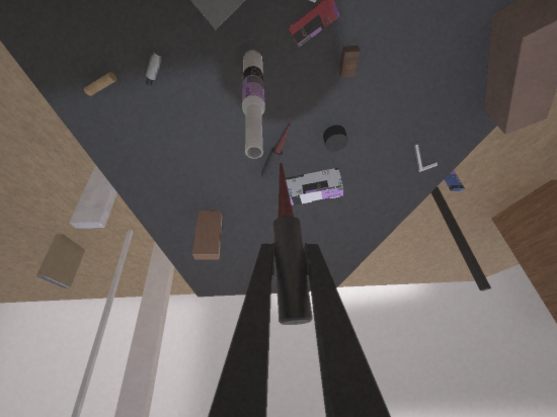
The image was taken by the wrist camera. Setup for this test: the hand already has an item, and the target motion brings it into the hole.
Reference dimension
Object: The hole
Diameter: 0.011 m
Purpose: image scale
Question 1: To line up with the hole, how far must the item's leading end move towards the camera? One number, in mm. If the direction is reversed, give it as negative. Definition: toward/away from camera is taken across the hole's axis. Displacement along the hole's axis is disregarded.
-2.8

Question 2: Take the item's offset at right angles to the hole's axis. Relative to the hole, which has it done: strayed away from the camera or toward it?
toward
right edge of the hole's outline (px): (261, 152)

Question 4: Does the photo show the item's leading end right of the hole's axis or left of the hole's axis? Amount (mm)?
19.4 mm right

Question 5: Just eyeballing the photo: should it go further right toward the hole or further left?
It should go further left.
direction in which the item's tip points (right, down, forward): [-0.07, -0.83, 0.55]
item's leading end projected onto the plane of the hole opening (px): (279, 148)
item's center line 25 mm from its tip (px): (283, 191)
